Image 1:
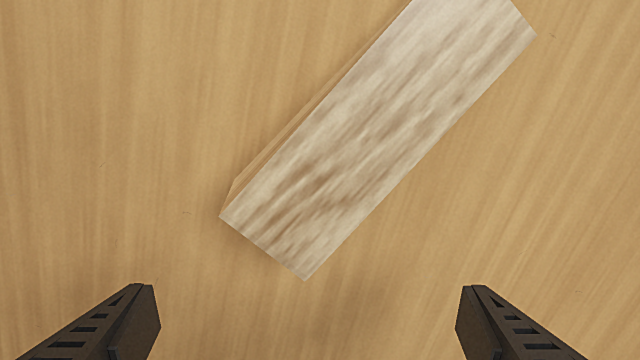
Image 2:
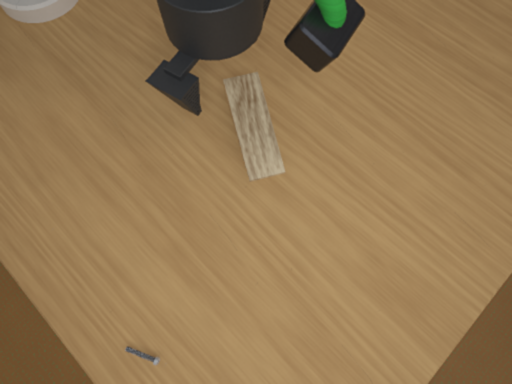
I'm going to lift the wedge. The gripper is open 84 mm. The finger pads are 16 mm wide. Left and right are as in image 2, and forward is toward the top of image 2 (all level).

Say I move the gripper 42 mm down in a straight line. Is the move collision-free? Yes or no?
No
